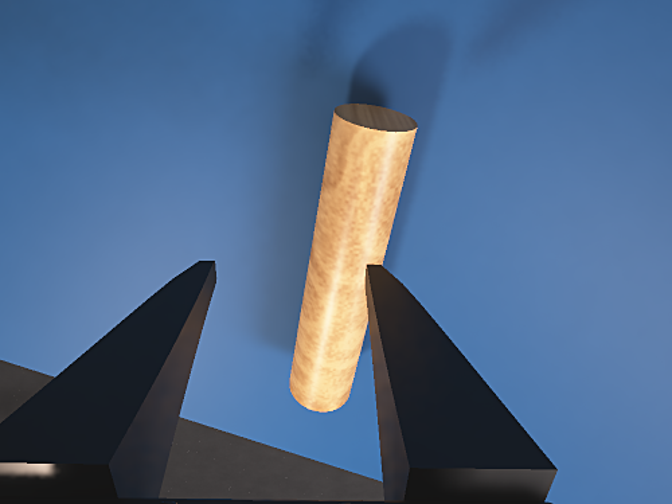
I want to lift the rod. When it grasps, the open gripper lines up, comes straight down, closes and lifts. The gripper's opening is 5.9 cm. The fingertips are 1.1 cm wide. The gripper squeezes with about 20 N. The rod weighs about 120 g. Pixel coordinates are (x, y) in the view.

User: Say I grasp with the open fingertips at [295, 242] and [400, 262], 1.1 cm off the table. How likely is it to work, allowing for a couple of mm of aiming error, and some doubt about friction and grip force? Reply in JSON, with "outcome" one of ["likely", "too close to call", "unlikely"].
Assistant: {"outcome": "likely"}
